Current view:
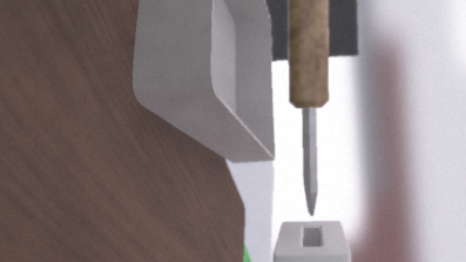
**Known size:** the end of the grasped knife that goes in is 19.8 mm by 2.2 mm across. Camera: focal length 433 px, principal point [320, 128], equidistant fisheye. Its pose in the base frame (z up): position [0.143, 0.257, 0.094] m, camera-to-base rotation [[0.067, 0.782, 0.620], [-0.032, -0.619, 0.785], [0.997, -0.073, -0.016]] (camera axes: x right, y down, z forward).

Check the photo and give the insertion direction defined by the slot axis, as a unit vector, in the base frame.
[0.79, -0.61, -0.06]

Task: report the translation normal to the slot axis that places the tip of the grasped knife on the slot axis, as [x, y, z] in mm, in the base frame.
[-1.7, -2.3, 0.3]

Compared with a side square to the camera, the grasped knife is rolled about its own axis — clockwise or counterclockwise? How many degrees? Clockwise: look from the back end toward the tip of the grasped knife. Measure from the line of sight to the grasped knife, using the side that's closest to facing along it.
Counterclockwise, 7 deg

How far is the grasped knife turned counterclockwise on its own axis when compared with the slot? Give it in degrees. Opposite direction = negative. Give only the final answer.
7
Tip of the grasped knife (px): [310, 213]
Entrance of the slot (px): [311, 234]
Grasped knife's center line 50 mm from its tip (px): [307, 42]
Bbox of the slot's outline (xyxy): [302, 225, 321, 245]
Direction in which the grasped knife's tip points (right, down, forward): [0.02, 1.00, 0.02]
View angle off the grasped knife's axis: 78 deg
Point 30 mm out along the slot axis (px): [309, 130]
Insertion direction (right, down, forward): [0.02, 1.00, 0.02]
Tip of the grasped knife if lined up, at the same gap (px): [311, 216]
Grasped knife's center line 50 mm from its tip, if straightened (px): [307, 42]
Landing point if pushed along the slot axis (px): [310, 232]
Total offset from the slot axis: 2.9 mm
